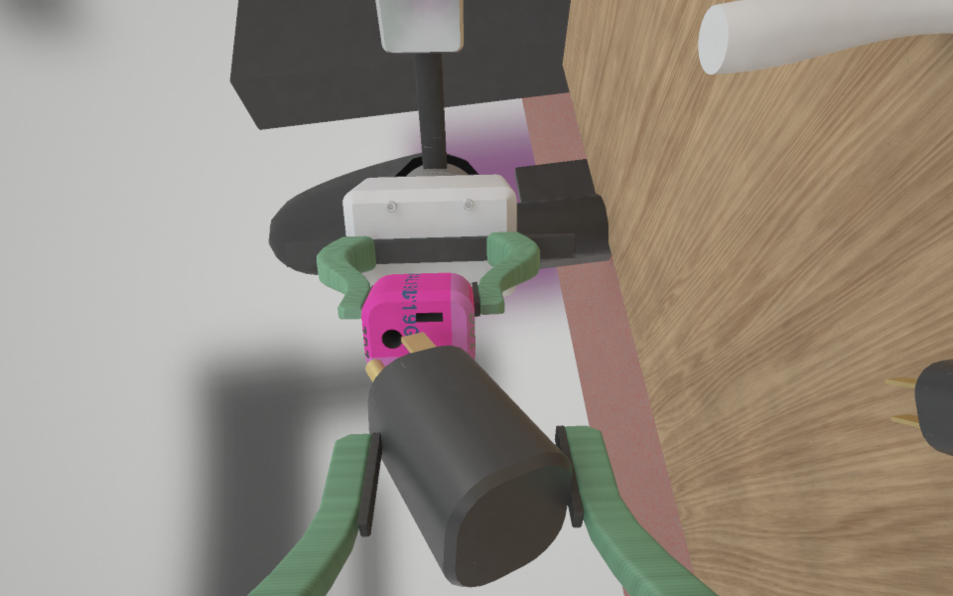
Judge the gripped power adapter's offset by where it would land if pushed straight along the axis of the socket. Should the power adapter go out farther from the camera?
No
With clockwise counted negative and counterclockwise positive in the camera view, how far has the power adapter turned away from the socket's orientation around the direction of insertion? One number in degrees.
-2°
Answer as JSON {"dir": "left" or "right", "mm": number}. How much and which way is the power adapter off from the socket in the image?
{"dir": "left", "mm": 3.6}
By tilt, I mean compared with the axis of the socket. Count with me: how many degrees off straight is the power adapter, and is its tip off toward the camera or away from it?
2 degrees, toward the camera.
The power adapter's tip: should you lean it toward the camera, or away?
away
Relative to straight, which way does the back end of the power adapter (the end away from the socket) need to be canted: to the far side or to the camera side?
Camera side
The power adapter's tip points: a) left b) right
a
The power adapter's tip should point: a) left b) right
b
